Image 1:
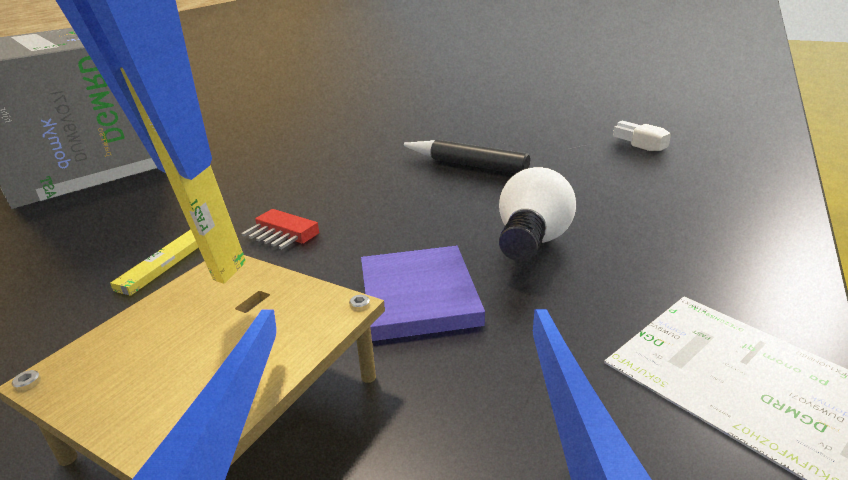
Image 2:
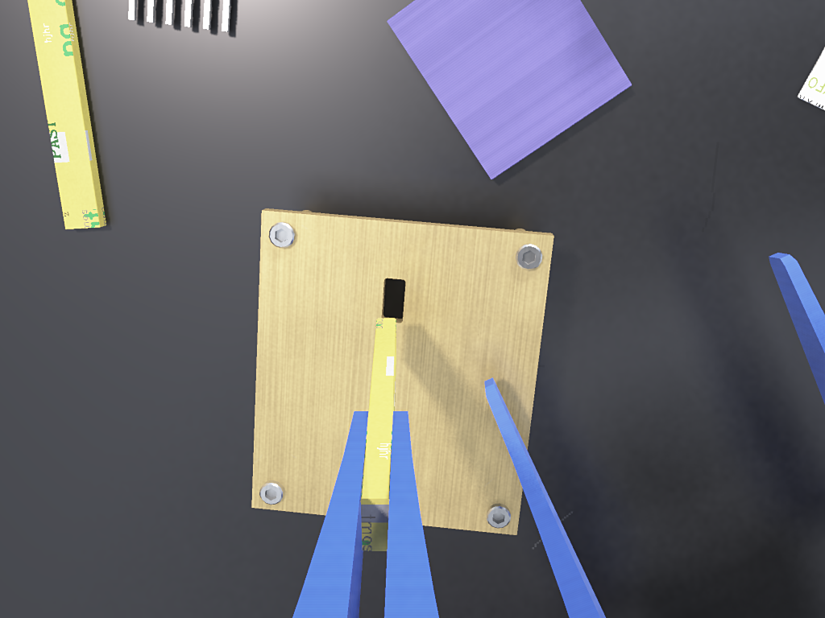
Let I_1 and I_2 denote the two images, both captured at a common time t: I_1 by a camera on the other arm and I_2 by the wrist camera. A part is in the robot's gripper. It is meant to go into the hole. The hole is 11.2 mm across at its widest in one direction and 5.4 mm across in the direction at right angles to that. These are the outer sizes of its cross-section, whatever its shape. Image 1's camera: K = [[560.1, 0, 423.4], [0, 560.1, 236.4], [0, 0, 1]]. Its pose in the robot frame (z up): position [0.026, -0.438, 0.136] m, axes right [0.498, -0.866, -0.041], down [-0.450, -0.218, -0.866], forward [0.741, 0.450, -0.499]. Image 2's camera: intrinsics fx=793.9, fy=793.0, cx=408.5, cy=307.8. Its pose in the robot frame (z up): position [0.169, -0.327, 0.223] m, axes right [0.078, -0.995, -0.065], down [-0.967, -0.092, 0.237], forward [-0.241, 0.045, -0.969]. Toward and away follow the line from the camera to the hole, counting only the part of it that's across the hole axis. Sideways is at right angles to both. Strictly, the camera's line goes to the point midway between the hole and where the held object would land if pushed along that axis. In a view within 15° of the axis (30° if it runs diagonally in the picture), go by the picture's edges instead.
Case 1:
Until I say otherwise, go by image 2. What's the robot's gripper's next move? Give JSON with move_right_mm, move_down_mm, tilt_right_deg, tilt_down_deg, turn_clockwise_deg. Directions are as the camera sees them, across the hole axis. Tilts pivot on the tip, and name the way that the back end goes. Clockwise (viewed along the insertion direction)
{"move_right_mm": 0.4, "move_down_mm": -5.5, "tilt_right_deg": -4, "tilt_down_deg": -11, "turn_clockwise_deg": 4}
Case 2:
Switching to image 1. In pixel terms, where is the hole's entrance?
(252,301)
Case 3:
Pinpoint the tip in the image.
(229,270)
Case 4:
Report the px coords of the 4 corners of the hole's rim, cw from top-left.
(233,308), (259,290), (271,294), (245,313)
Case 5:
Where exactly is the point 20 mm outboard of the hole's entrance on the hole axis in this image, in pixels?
(239,248)
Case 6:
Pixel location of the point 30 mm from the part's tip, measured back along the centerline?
(197,189)
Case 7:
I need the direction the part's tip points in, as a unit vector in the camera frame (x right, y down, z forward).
[0.06, 0.75, 0.66]
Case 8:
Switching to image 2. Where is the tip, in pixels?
(386,338)
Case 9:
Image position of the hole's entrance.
(393,300)
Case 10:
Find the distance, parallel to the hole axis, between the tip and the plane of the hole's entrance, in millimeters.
15 mm
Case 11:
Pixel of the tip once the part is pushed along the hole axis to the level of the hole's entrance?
(392,321)
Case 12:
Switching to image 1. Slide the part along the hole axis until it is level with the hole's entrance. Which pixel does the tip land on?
(240,311)
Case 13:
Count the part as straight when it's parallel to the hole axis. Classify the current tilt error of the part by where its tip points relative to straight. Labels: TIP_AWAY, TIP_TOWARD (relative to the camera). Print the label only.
TIP_AWAY
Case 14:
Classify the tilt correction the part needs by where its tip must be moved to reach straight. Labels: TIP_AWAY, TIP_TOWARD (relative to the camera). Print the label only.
TIP_TOWARD
